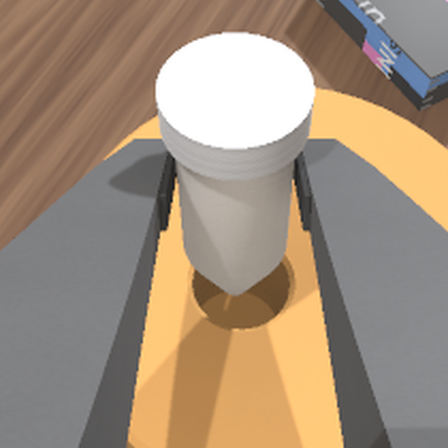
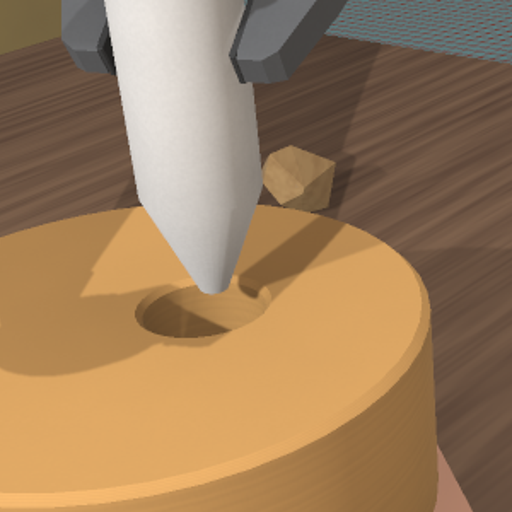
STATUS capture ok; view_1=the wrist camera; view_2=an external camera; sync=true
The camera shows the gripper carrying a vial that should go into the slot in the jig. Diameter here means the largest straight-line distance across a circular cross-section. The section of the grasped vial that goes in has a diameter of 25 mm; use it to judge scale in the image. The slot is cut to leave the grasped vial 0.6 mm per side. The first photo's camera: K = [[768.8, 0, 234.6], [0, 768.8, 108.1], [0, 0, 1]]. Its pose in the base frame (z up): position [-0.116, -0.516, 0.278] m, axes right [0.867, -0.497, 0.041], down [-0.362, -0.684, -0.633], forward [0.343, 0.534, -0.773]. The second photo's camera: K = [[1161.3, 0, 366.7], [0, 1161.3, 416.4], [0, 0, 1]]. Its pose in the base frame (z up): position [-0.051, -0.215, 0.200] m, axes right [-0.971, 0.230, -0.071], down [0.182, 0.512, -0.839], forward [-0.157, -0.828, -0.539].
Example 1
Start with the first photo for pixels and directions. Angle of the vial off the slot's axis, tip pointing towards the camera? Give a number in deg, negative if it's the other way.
2
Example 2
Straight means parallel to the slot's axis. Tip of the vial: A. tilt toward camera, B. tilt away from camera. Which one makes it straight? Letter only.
B
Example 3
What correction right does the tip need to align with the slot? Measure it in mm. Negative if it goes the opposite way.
1.5
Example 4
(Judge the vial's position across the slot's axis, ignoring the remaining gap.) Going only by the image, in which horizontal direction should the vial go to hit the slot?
Rightward
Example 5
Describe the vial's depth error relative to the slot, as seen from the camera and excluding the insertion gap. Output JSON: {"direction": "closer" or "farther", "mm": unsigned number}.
{"direction": "closer", "mm": 3.0}
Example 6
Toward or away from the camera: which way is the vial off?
Toward the camera
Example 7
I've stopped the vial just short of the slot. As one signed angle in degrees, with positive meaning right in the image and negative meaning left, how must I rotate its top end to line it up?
3°
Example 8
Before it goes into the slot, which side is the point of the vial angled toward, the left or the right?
It's angled toward the right.
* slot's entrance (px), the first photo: [241, 280]
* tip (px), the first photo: [235, 284]
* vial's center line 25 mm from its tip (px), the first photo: [235, 232]
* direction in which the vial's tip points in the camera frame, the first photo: [0.00, 0.67, 0.74]
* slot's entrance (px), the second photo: [203, 304]
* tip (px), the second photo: [214, 286]
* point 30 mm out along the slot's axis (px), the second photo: [181, 169]
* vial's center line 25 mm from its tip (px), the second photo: [199, 176]
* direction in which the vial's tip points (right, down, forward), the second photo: [0.04, 0.81, 0.58]
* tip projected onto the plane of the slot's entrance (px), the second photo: [216, 299]
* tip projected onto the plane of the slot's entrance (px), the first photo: [234, 289]
